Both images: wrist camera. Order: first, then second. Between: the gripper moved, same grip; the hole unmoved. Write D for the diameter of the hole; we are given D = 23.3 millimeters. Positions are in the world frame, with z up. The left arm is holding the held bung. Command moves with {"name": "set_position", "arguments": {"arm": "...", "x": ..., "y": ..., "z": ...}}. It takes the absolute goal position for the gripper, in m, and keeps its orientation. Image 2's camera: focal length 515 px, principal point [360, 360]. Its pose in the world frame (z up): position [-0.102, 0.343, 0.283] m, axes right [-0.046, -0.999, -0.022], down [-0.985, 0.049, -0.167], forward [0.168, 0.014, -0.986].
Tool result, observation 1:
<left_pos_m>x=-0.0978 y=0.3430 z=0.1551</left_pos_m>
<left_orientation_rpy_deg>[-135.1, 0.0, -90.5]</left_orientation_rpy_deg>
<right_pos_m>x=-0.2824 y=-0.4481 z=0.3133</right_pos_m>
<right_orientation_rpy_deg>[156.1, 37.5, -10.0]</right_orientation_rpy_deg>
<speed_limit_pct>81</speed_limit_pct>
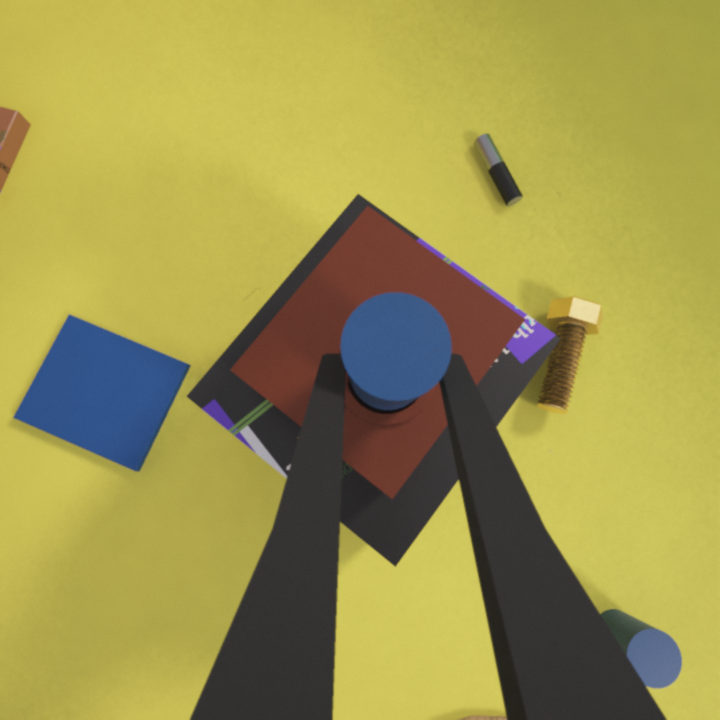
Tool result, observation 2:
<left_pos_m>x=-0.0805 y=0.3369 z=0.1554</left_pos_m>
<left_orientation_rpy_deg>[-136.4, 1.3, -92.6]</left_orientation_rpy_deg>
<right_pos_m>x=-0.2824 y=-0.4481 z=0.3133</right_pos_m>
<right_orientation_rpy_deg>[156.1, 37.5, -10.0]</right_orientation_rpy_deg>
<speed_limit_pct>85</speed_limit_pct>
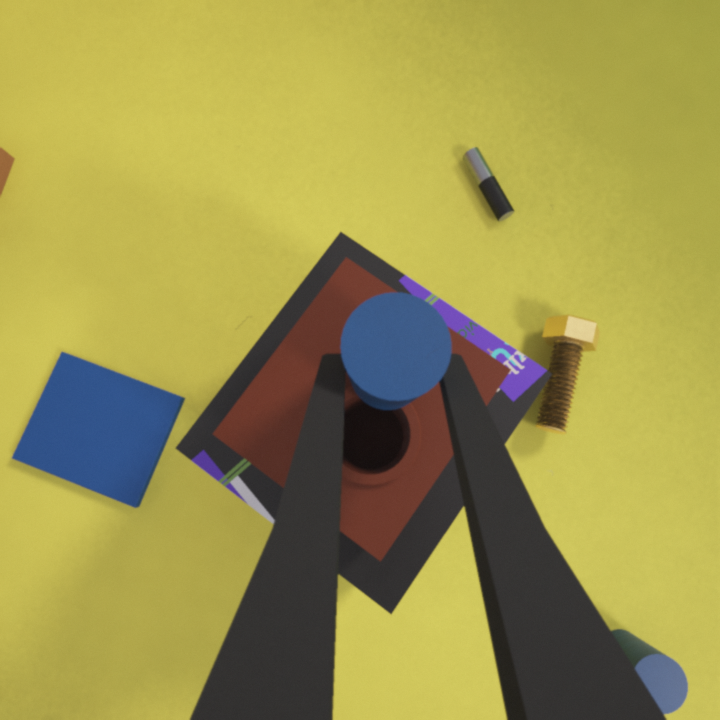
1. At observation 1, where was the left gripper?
x=-0.0978 y=0.3430 z=0.1551
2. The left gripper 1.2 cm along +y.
{"name": "set_position", "arguments": {"arm": "left", "x": -0.0805, "y": 0.3489, "z": 0.1554}}
